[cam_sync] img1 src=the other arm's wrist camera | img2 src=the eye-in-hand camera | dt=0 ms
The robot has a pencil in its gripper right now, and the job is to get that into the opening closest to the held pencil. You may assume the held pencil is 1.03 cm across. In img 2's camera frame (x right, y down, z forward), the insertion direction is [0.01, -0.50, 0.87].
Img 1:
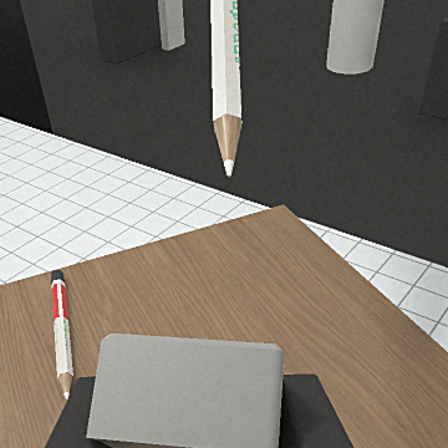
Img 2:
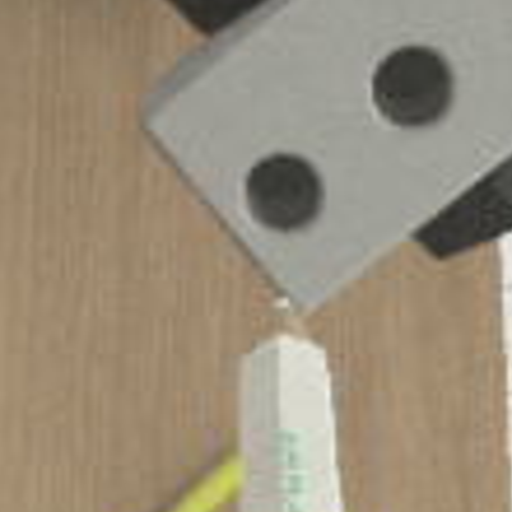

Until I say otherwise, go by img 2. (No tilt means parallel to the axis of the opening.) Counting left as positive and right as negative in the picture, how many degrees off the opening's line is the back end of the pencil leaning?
-2°
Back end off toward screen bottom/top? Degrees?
Toward screen bottom, 7°
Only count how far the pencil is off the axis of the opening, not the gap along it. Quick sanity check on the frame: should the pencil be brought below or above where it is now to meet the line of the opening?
Below
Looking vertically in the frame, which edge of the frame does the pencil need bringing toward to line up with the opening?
The bottom edge
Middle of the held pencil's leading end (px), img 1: x=229, y=176
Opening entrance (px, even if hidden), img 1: x=202, y=383
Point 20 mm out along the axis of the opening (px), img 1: x=209, y=317
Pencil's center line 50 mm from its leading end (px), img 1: x=225, y=50
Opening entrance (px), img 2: x=281, y=195
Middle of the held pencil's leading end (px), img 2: x=282, y=302
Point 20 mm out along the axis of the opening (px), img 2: x=277, y=232
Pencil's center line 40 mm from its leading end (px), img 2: x=288, y=470
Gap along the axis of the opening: 65 mm
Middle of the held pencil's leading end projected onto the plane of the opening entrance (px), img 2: x=294, y=166
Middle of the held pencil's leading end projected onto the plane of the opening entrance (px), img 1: x=208, y=381
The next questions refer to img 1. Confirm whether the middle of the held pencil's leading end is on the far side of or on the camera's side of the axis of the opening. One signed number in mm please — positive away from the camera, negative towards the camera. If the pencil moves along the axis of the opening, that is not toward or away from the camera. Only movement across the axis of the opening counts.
-4
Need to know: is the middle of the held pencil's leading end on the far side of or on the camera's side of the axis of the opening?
Camera's side
